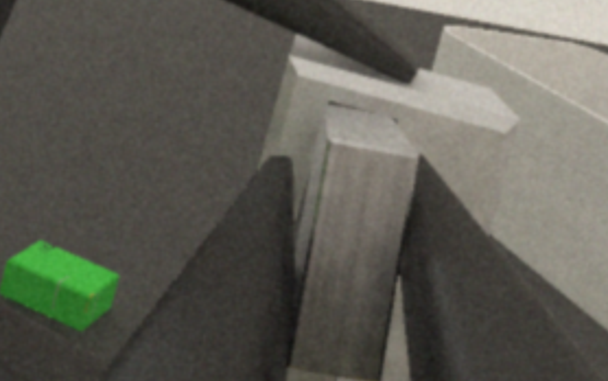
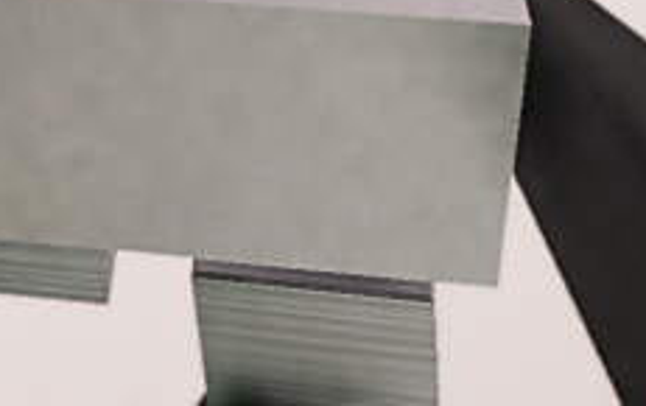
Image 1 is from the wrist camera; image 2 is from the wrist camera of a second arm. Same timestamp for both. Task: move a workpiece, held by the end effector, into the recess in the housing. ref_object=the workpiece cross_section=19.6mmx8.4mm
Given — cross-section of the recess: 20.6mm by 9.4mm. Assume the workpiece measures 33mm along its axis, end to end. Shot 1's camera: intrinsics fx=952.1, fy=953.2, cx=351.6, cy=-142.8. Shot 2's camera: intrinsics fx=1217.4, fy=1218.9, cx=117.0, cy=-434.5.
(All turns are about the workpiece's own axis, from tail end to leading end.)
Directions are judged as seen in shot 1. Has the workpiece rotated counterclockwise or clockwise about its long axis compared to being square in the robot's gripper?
Clockwise
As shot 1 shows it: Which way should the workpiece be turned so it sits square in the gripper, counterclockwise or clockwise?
Counterclockwise
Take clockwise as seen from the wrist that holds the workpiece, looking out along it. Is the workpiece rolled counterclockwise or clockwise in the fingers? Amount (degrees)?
11 degrees clockwise
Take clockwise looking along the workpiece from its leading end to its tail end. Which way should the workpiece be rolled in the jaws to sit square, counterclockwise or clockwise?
Clockwise
